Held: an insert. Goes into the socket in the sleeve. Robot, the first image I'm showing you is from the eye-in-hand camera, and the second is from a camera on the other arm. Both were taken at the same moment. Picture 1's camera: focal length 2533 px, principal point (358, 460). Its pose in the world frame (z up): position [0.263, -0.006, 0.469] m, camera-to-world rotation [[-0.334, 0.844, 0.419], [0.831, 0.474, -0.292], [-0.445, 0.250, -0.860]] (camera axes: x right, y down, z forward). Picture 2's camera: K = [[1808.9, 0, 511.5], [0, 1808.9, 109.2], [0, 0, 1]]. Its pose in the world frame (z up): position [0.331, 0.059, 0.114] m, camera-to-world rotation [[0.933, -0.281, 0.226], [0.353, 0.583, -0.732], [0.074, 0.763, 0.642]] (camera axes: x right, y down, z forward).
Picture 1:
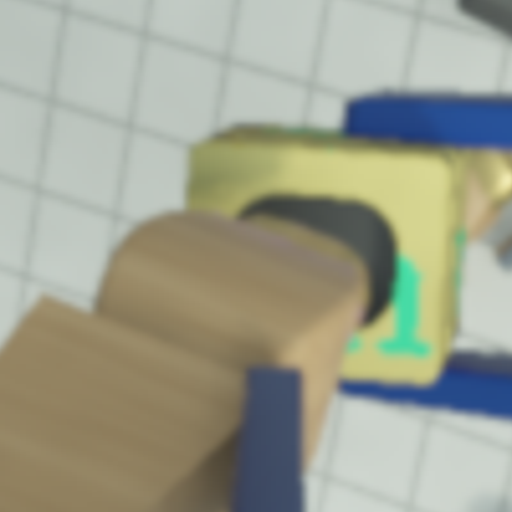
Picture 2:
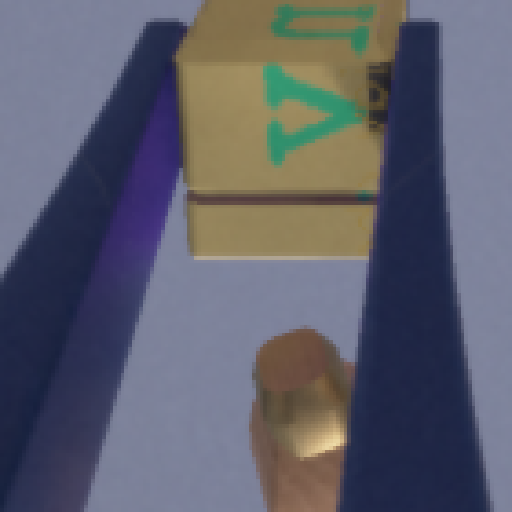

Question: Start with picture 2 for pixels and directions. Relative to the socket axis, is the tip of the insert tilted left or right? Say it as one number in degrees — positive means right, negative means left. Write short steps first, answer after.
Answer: Tip at (291, 359)
10 mm back along its center line: (317, 422)
If it were straight, that would be at (295, 435)
The difference has a component of 21.8 px right
At about 8.58 px/mm, that's 21.8 / 8.58 = 2.5 mm
Its tail end leans asin(2.5 / 10) = 14° that way, so its tip points left
So: -14
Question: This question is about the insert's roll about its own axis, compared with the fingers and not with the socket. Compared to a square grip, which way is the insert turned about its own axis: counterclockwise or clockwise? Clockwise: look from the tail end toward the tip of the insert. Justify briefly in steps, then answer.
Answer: Across its tip, its midline runs from (259, 371) to (323, 347)
Square in the fingers, that would run from (259, 366) to (324, 353)
So it's rolled about 16° clockwise
So: Clockwise
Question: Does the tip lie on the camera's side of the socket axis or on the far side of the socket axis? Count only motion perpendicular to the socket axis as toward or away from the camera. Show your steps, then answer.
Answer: Tip at (291, 359), socket at (305, 208)
Gap along the axis ≈ 18.1 mm
Pushed straight in, it lands at (284, 216)
Its miss has a component of 6.6 px towards the camera
Scale that way ≈ 3.71 px/mm
Offset = 6.6 / 3.71 = 1.8 mm
So: Camera's side
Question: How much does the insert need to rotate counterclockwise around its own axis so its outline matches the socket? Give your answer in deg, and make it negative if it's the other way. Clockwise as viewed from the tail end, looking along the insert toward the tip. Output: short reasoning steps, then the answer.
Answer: Across its tip, its midline runs from (259, 371) to (323, 347)
Matched to the socket, that would run from (259, 366) to (324, 353)
So it's rolled about 15° clockwise
So: 15
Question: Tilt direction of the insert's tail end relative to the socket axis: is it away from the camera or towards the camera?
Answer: Away
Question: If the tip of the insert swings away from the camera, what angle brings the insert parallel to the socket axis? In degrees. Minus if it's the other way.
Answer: 10
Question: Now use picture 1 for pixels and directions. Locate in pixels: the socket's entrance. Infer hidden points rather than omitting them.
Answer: (312, 263)
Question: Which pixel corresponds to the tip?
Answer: (306, 270)
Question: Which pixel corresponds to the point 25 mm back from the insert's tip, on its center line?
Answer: (199, 375)
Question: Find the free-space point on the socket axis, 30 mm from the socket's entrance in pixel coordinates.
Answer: (260, 311)
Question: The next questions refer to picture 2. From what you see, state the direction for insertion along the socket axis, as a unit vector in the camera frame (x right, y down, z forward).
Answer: [0.00, -0.93, -0.37]
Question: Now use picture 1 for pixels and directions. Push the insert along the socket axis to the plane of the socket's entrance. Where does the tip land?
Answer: (334, 243)
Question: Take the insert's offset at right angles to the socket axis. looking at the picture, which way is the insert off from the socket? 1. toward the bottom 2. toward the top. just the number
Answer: 2
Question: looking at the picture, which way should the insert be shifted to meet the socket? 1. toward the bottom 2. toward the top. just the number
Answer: 1
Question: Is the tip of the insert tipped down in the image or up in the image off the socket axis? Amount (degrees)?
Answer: Up, 13 deg
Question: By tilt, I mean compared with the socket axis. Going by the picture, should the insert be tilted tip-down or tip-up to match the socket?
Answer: tip-down
